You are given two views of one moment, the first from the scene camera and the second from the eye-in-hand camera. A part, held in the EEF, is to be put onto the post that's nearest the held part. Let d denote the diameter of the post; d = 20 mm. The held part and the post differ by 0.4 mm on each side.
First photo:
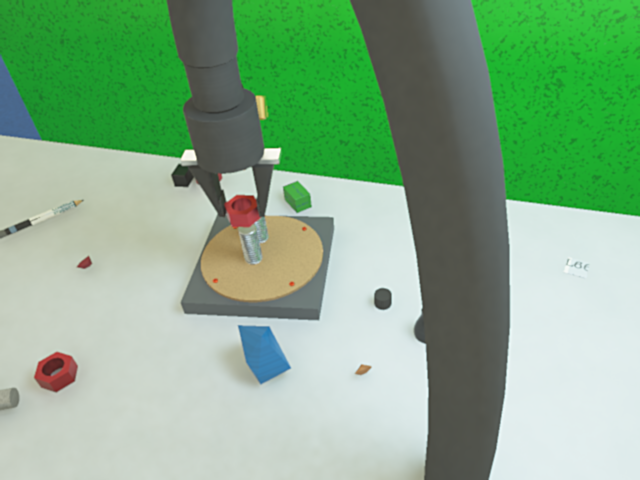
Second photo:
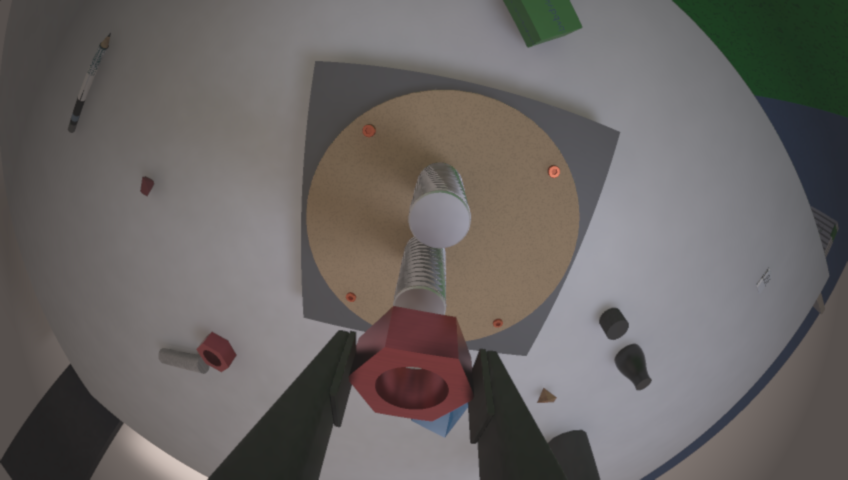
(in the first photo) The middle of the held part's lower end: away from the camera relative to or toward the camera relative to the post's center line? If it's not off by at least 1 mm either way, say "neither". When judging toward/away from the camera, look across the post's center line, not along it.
toward

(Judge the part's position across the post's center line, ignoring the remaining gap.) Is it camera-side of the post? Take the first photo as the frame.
Yes.

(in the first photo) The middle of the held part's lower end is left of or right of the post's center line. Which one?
left

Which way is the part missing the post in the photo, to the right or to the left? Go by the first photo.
It's missing it to the left.

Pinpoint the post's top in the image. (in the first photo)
(247, 228)

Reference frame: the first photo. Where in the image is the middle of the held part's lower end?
(244, 217)

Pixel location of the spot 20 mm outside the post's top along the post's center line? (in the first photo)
(244, 213)

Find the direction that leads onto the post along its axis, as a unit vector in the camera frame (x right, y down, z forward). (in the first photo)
[0.07, 0.74, 0.67]

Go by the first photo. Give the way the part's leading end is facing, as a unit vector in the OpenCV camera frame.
[0.07, 0.74, 0.67]

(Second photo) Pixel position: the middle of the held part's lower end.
(415, 348)

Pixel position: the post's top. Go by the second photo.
(419, 308)

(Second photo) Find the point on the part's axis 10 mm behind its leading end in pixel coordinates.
(413, 371)

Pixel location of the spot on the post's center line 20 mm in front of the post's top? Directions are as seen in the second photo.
(415, 348)

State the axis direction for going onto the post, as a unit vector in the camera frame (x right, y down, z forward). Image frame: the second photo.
[0.04, -0.44, 0.89]

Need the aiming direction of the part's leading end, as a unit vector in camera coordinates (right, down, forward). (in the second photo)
[0.04, -0.44, 0.89]

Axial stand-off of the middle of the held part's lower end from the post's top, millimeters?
17 mm

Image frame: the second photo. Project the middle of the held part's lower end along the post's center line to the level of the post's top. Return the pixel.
(418, 314)

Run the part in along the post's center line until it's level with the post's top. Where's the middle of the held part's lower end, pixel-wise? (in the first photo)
(247, 229)

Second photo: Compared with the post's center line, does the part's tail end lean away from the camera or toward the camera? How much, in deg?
0°
